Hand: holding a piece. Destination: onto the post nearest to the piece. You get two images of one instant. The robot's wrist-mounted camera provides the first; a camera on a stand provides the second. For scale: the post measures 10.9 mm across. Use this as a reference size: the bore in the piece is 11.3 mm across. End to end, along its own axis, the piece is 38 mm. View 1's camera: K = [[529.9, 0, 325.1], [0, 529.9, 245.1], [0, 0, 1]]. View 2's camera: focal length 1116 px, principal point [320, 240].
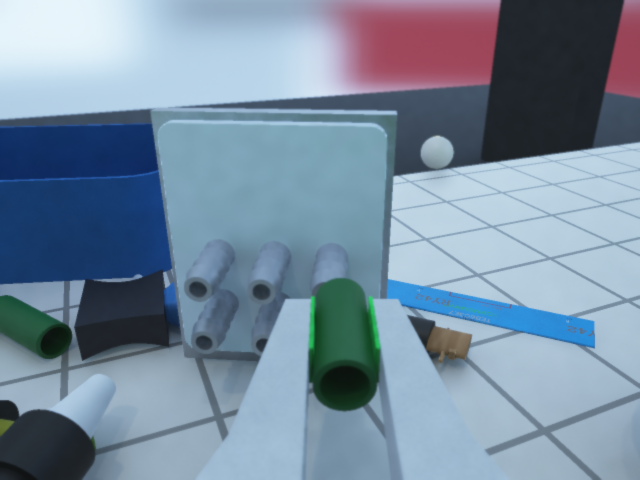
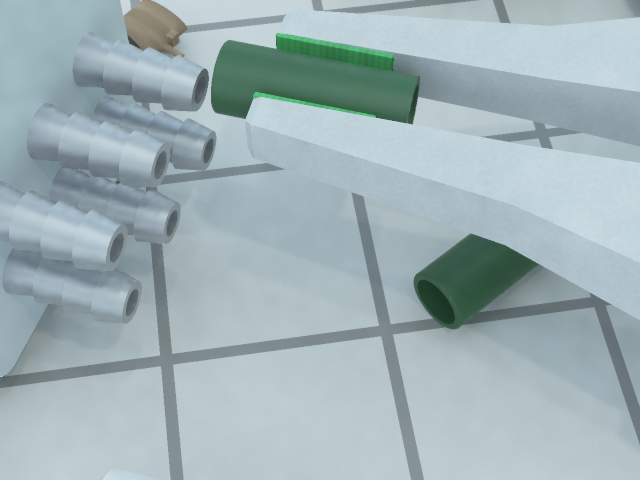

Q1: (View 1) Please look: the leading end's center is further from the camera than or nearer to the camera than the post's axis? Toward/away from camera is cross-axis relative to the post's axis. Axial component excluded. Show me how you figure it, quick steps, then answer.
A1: View 1: leading end at [340, 299], post at [326, 294]
View 2: leading end at [221, 76], post at [200, 90]
Let g be the gap along the axis, d the offset away from view 1's camera, and s the offset to the right in view 1
s ≈ 4.3 mm
In view 1 it looks 0.7 mm out along the axis: 0.51 g + 0.86 d - 0.02 s = 0.7
In view 2 it looks 3.4 mm out along the axis: 0.95 g + 0.23 d + 0.21 s = 3.4
Solving: g = 2.8 mm, d = -0.8 mm
Answer: nearer
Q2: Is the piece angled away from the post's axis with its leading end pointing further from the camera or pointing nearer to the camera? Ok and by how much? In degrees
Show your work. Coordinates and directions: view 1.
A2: Leading end at [340, 299]
30 mm back along its center line: [343, 364]
If it were straight, that would be at [333, 364]
The difference has a component of 1.3 px nearer to the camera
At about 3.43 px/mm, that's 1.3 / 3.43 = 0.4 mm
Its back end leans asin(0.4 / 30) = 1° that way, so its leading end points further from the camera
Answer: 1° further
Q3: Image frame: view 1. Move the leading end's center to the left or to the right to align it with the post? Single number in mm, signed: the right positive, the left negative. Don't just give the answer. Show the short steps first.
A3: Leading end at [340, 299], post at [326, 294]
Gap along the axis ≈ 2.7 mm
Pushed straight on, it lands at [341, 294]
Its miss has a component of 14.8 px to the right
Scale that way ≈ 3.42 px/mm
Offset = 14.8 / 3.42 = 4.3 mm
Answer: -4.3
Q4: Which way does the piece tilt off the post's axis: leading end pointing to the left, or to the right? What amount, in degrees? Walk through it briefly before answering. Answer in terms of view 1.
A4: Leading end at [340, 299]
30 mm back along its center line: [343, 364]
If it were straight, that would be at [333, 364]
The difference has a component of 10.1 px to the right
At about 4.25 px/mm, that's 10.1 / 4.25 = 2.4 mm
Its back end leans asin(2.4 / 30) = 5° that way, so its leading end points to the left
Answer: 5° left
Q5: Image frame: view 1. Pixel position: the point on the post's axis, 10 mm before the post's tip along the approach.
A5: [323, 313]
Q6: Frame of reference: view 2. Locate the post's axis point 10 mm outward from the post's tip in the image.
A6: [248, 103]
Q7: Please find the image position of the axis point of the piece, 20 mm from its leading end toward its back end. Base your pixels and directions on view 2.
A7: [321, 95]
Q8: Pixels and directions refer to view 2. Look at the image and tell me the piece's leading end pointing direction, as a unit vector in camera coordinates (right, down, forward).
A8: [-0.97, -0.21, 0.14]
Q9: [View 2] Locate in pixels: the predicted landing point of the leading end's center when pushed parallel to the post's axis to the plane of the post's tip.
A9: [208, 72]
